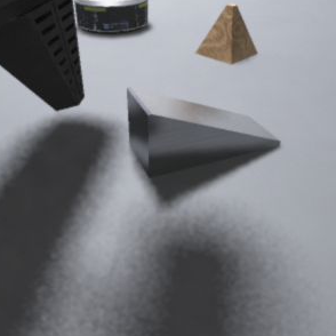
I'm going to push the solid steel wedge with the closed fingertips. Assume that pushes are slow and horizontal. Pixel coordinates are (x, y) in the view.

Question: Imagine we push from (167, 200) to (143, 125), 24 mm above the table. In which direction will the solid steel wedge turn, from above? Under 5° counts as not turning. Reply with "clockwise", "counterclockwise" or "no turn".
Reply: clockwise
